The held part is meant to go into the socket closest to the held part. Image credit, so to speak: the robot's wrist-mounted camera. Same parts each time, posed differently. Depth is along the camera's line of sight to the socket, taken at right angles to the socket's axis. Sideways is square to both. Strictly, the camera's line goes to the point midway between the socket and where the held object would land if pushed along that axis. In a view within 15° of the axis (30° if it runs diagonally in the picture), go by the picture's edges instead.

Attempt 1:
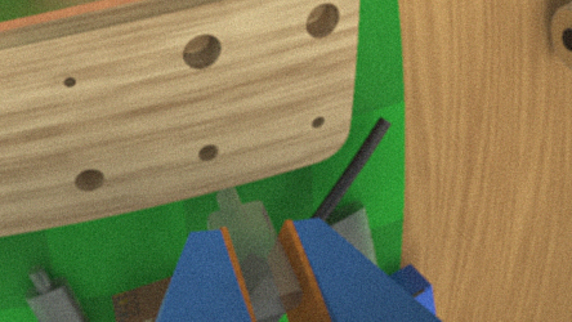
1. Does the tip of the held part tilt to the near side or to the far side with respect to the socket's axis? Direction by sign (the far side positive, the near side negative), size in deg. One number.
0
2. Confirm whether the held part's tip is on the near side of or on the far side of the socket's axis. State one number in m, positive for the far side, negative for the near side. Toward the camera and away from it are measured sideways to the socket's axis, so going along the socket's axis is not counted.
0.0000
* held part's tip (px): [225, 194]
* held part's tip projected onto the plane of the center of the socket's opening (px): [208, 153]

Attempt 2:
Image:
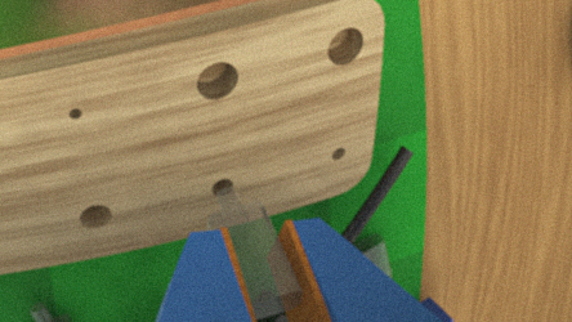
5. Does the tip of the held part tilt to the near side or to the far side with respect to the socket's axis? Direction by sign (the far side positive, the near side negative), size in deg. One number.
-2
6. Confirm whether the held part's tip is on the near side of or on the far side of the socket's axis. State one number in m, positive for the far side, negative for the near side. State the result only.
0.0002
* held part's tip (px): [225, 194]
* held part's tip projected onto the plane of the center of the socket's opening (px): [223, 187]
